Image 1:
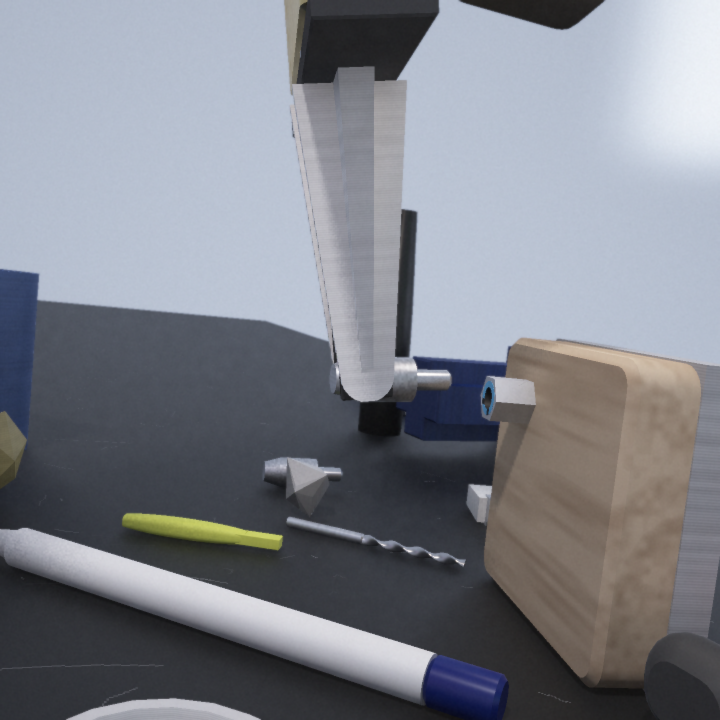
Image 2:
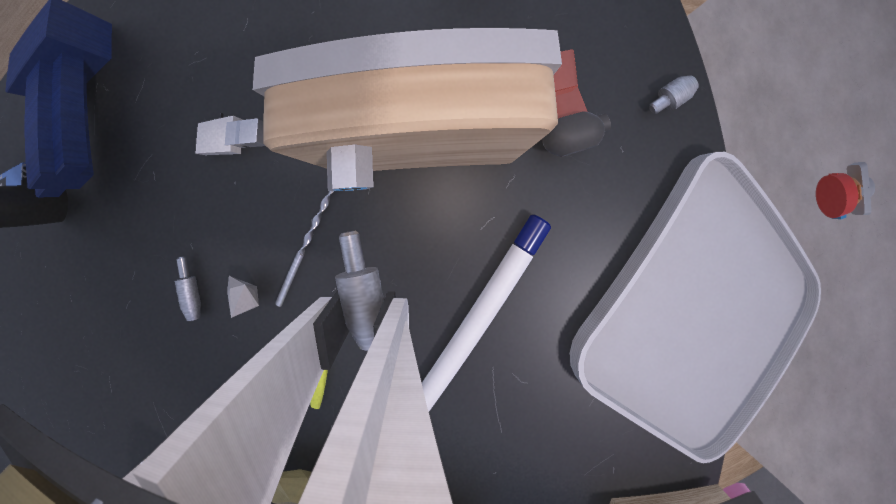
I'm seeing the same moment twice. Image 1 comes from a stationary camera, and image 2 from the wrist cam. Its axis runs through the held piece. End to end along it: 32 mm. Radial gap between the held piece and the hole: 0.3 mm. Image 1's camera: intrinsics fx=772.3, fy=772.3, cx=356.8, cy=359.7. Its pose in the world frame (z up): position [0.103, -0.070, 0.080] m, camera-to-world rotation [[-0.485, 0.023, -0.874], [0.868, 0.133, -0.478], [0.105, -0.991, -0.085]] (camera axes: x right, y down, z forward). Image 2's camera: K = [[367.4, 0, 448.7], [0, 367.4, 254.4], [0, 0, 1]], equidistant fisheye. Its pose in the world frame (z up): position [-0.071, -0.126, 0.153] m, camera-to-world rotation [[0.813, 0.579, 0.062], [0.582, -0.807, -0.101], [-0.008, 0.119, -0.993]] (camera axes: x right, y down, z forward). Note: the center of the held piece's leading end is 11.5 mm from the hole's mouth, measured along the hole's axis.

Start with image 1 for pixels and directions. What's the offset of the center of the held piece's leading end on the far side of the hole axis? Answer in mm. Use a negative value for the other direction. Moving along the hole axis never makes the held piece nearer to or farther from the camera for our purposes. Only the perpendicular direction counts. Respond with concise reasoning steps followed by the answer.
Image 1: leading end at (448, 380), hole at (488, 398)
Image 2: leading end at (348, 231), hole at (350, 189)
Let g be the gap along the axis, d the offset away from image 1's camera, and s the offset downward in image 1
s ≈ -3.8 mm
In image 1 it looks 10.7 mm out along the axis: 0.94 g + 0.33 d = 10.7
In image 2 it looks -1.1 mm across the axis (right is positive): -0.93 d + 0.38 s = -1.1
Solving: g = 11.5 mm, d = -0.4 mm
Answer: -0.4
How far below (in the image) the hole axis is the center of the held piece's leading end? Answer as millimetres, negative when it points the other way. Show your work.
Leading end at (448, 380), hole at (488, 398)
Gap along the axis ≈ 11.5 mm
Pushed straight in, it lands at (489, 384)
Its miss has a component of 14.1 px up in the image
Scale that way ≈ 3.7 px/mm
Offset = 14.1 / 3.7 = 3.8 mm
Answer: -3.8
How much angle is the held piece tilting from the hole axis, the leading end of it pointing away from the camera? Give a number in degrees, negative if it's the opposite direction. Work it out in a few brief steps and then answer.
Leading end at (448, 380)
30 mm back along its center line: (340, 378)
If it were straight, that would be at (338, 370)
The difference has a component of 1.7 px closer to the camera
At about 0.56 px/mm, that's 1.7 / 0.56 = 3.0 mm
Its tail end leans asin(3.0 / 30) = 6° that way, so its leading end points farther from the camera
Answer: 6
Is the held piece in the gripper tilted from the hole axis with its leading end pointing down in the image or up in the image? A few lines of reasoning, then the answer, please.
Leading end at (448, 380)
30 mm back along its center line: (340, 378)
If it were straight, that would be at (338, 370)
The difference has a component of 8.0 px down in the image
At about 3.86 px/mm, that's 8.0 / 3.86 = 2.1 mm
Its tail end leans asin(2.1 / 30) = 4° that way, so its leading end points up in the image
Answer: Up
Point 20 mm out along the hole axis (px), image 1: (416, 391)
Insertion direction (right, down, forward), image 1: [0.98, 0.09, 0.17]
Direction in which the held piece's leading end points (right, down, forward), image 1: [0.96, 0.02, 0.27]
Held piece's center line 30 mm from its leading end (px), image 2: (370, 338)
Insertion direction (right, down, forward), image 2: [-0.05, -0.99, -0.12]
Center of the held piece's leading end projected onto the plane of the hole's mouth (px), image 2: (345, 188)
